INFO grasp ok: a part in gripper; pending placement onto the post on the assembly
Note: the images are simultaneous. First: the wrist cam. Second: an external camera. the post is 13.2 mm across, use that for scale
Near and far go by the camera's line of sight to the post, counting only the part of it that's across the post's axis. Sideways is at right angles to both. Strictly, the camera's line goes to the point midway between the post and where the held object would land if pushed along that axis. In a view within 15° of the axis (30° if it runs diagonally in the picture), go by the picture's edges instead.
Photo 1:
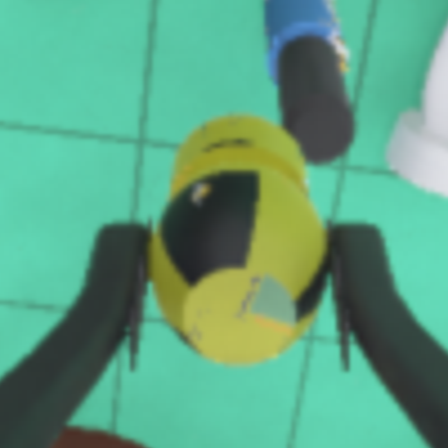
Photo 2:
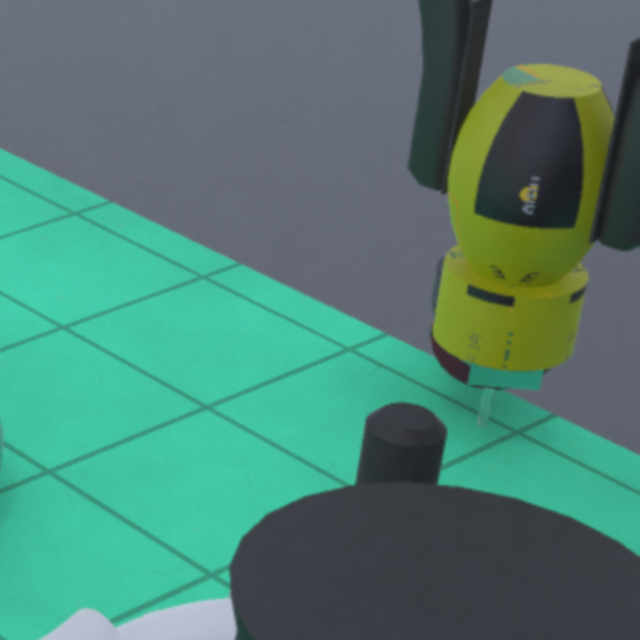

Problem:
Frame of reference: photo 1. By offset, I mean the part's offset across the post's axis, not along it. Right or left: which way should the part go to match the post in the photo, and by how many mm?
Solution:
Right, 13.5 mm
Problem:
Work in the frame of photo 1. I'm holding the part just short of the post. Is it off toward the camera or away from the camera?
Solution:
It's off toward the camera.
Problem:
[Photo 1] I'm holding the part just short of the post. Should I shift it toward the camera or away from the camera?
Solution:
I should shift it away from the camera.
